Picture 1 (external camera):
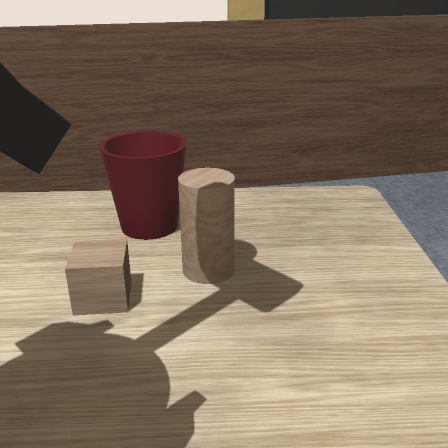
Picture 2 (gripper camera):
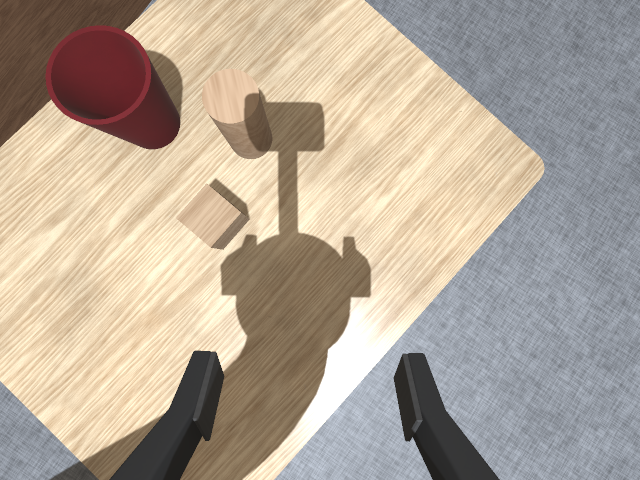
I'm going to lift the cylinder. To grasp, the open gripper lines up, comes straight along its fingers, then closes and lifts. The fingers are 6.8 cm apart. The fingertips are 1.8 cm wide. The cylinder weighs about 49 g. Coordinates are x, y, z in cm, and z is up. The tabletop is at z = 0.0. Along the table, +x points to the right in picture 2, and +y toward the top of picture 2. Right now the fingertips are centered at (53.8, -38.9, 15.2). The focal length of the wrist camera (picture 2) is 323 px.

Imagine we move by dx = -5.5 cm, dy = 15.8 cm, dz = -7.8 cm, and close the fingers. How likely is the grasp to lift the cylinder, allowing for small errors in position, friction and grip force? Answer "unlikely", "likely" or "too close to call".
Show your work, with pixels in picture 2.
Open fingertips: (175, 81) and (278, 84)
Their height above the table: 7.5 cm
Way in: clear.
The fingers overlap it by 0.6 cm from their tips.
Width at the pads: 3.7 cm
Once gripped, the pads press on it head-on.
Weight: about 49 g
Center of mass: (242, 120)
The pads can hold that.
Answer: likely

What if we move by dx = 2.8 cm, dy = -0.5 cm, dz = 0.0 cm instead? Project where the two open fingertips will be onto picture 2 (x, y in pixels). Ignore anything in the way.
(293, 377) and (468, 379)

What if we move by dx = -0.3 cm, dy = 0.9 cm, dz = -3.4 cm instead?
(235, 324) and (372, 326)

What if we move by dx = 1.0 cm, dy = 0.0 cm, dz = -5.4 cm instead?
(265, 333) and (388, 335)
